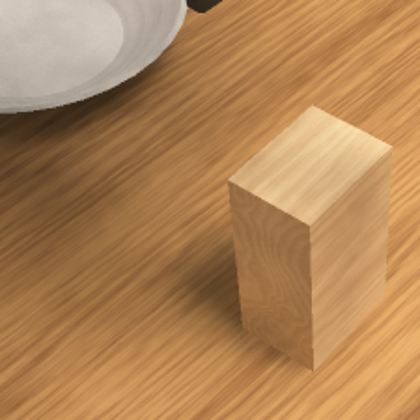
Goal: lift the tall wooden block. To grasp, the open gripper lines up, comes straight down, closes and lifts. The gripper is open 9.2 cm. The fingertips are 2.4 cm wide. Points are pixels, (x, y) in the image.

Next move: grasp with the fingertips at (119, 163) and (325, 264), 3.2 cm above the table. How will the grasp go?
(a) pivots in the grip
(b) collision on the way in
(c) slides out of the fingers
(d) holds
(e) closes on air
b
